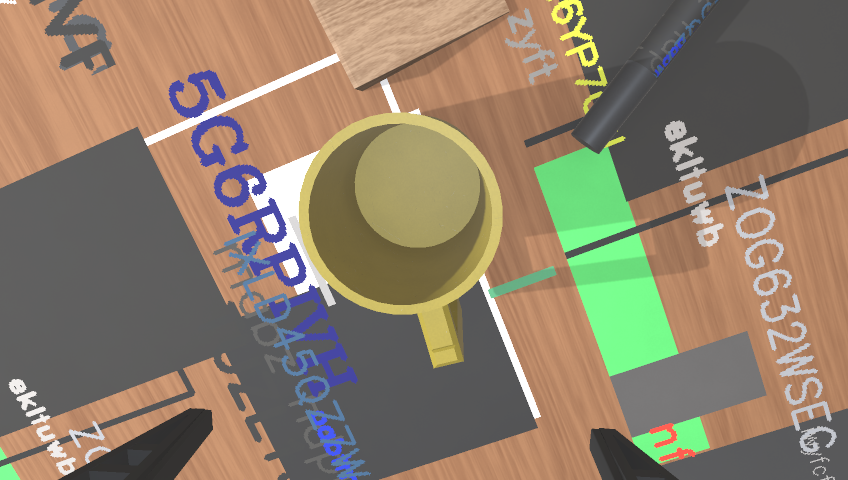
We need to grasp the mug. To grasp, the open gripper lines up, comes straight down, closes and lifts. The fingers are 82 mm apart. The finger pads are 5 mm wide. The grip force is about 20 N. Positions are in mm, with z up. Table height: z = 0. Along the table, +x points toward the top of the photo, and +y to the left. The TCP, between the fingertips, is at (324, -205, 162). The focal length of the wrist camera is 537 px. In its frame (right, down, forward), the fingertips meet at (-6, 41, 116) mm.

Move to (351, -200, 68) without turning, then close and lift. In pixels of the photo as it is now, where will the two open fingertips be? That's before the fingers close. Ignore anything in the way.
(303, 221) and (520, 228)

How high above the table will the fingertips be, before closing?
68 mm

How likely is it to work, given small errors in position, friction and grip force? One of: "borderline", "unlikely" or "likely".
likely
